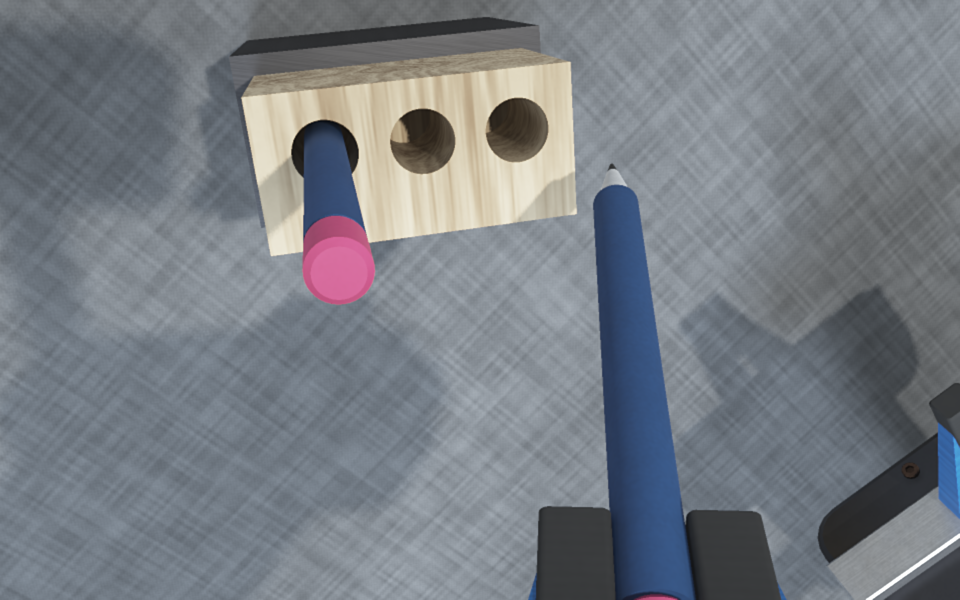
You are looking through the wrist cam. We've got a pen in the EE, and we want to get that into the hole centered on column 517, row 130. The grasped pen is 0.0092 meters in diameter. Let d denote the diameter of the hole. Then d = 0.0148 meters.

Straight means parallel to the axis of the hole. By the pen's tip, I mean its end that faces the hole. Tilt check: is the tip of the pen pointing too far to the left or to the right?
right

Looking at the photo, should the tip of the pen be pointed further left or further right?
It should be pointed further left.

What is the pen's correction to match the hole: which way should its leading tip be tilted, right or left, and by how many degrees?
Left, 16 degrees

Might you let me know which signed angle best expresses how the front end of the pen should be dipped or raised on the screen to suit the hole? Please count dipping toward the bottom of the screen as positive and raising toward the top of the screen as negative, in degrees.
+15°

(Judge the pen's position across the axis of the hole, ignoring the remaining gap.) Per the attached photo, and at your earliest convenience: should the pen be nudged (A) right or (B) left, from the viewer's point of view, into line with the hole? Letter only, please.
B

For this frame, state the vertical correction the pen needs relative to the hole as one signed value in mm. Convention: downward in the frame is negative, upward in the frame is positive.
+7 mm

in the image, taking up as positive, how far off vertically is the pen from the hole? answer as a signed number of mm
-7 mm
